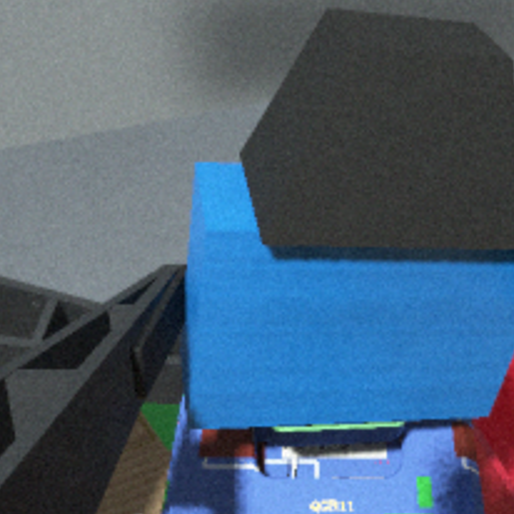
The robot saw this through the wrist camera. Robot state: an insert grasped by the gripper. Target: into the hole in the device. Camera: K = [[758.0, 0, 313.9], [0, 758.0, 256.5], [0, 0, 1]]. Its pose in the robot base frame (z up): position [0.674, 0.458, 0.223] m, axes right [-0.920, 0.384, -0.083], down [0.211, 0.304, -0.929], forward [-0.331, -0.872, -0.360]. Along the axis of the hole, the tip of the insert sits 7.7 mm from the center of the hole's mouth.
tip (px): [326, 410]
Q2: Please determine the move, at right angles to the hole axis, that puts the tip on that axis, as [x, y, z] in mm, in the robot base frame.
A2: [0.1, 0.3, -0.1]
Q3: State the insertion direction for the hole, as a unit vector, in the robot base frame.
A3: [-0.12, -0.37, -0.92]
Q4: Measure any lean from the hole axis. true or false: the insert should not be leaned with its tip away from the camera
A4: false
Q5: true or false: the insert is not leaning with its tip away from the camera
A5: true
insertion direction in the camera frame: [0.04, 0.72, 0.69]
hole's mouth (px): [328, 433]
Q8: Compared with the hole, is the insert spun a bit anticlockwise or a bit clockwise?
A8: anticlockwise
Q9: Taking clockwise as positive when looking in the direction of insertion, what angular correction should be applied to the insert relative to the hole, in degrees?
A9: 13°
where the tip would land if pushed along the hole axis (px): [328, 432]
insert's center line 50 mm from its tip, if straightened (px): [316, 224]
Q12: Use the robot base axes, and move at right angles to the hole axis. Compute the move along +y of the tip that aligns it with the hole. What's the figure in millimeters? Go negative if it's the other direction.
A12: 0.3
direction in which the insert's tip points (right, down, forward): [-0.16, 0.81, 0.56]
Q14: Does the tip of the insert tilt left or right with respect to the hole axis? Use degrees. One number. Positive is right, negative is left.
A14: -12
